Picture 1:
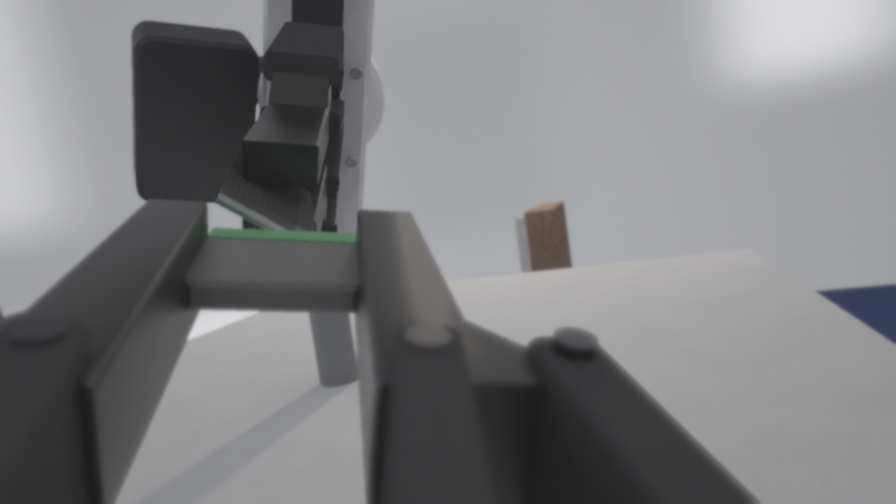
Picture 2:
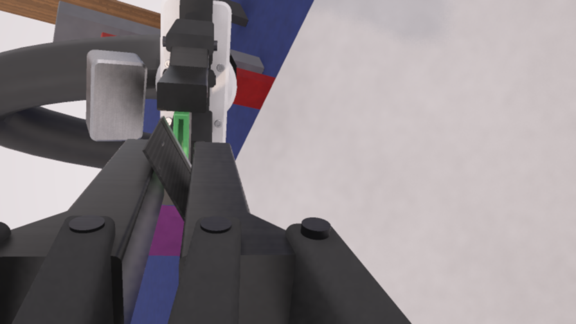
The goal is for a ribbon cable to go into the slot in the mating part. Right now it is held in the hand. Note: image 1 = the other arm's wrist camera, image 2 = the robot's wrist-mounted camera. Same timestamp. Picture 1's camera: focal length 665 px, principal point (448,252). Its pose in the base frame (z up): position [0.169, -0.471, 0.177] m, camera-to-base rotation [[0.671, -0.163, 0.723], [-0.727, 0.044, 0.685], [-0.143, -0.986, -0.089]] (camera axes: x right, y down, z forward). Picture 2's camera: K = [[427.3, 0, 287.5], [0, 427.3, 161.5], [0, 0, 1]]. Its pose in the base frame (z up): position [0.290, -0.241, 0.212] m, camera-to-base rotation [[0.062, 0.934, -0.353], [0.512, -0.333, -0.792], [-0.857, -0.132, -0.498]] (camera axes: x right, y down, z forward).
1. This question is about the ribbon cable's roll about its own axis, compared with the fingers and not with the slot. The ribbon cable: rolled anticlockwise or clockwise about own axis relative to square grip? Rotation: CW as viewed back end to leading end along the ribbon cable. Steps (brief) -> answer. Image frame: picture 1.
Across its leading end, its midline runs from (216,200) to (316,254)
Square in the fingers, that would run from (209,227) to (324,230)
So it's rolled about 29° anticlockwise
Final answer: Anticlockwise
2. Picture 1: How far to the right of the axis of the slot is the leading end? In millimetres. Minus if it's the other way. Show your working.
Leading end at (267,228), slot at (285,242)
Gap along the axis ≈ 6.7 mm
Pushed straight in, it lands at (264,240)
Its miss has a component of 20.8 px to the left
Scale that way ≈ 5.89 px/mm
Offset = 20.8 / 5.89 = 3.5 mm
Final answer: -3.5
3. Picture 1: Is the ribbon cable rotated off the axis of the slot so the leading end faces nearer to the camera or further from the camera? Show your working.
Leading end at (267,228)
30 mm back along its center line: (273,189)
If it were straight, that would be at (280,186)
The difference has a component of 4.5 px further from the camera
At about 4.26 px/mm, that's 4.5 / 4.26 = 1.1 mm
Its back end leans asin(1.1 / 30) = 2° that way, so its leading end points nearer to the camera
Final answer: Nearer
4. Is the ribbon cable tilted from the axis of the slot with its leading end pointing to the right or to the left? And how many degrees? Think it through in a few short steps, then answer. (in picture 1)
Leading end at (267,228)
30 mm back along its center line: (273,189)
If it were straight, that would be at (280,186)
The difference has a component of 6.3 px to the left
At about 4.59 px/mm, that's 6.3 / 4.59 = 1.4 mm
Its back end leans asin(1.4 / 30) = 3° that way, so its leading end points to the right
Final answer: Right, 3 degrees
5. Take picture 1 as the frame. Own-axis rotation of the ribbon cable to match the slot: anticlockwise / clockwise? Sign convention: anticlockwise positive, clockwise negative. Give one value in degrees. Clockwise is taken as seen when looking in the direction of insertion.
-29
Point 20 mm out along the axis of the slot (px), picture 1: (292,209)
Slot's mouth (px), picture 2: (180,150)
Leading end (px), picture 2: (178,145)
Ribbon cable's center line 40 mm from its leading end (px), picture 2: (170,182)
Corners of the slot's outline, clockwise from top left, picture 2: (178,119), (183,119), (182,180), (177,180)
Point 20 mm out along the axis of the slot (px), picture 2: (175,169)
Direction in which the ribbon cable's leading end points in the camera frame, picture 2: [-0.20, -0.25, 0.95]
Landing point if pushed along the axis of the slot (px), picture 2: (180,139)
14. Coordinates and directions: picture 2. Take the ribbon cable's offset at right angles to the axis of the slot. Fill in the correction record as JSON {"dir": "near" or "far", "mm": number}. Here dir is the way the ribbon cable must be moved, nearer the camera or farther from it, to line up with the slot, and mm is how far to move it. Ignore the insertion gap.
{"dir": "far", "mm": 3.5}
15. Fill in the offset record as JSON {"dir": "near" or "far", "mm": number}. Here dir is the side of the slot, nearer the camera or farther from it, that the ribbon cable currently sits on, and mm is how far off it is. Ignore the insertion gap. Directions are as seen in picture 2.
{"dir": "near", "mm": 3.5}
